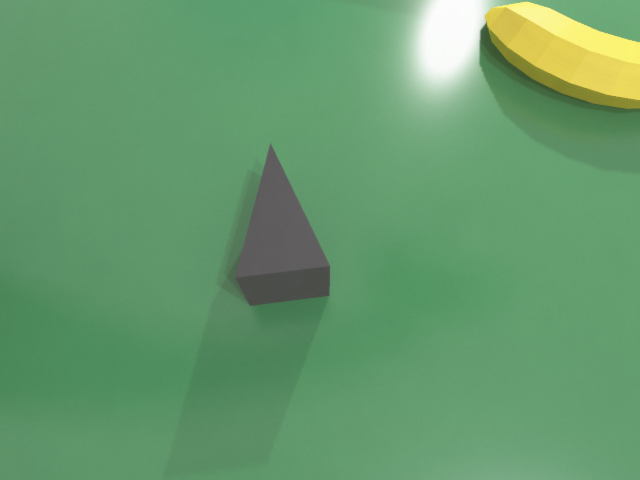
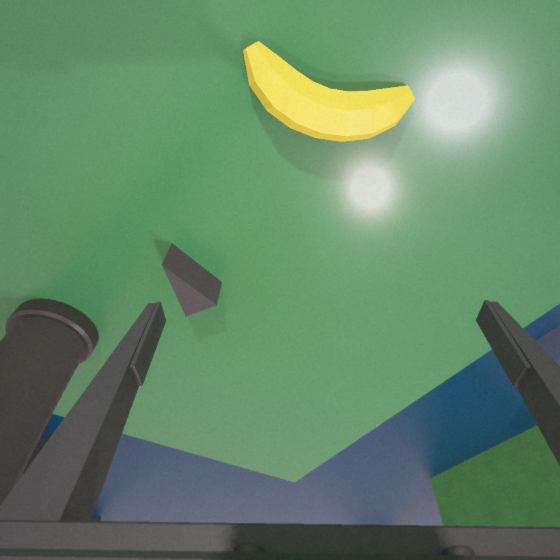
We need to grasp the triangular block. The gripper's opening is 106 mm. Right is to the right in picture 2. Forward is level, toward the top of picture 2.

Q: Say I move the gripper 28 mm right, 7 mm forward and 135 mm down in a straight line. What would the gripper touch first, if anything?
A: Nothing
